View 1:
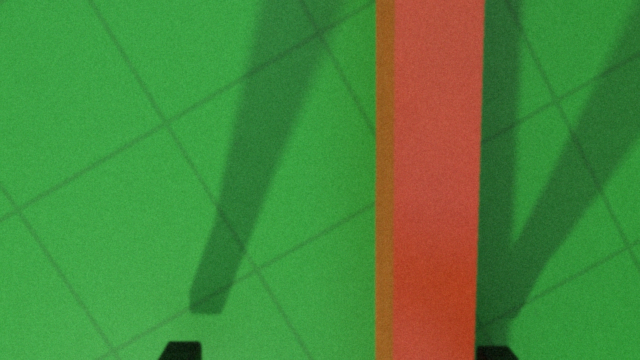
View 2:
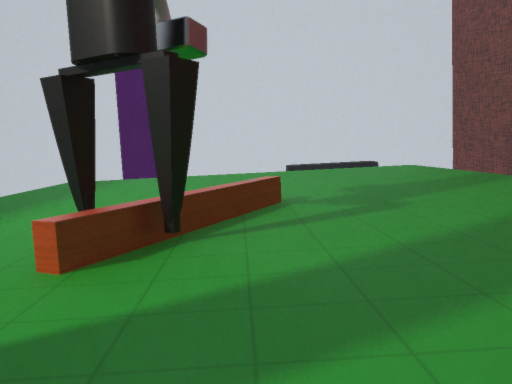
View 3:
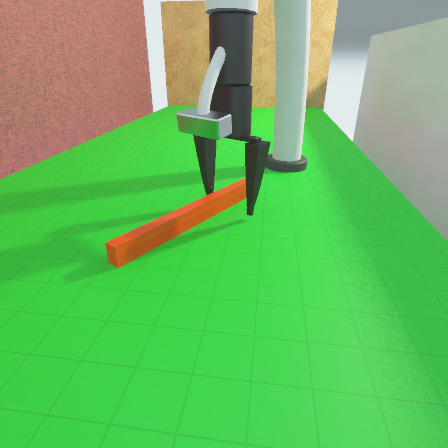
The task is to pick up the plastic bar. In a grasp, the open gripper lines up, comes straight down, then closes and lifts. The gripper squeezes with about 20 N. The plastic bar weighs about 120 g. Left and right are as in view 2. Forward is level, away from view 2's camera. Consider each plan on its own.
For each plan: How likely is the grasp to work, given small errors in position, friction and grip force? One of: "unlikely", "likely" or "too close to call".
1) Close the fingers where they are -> likely
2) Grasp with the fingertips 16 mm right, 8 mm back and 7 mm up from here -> likely
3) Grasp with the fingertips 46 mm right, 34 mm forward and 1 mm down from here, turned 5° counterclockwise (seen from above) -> likely
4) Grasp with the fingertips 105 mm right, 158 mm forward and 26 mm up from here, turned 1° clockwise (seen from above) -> unlikely
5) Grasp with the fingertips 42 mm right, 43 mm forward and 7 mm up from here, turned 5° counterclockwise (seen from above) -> likely
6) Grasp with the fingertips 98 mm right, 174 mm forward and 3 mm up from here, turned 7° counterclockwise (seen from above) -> too close to call
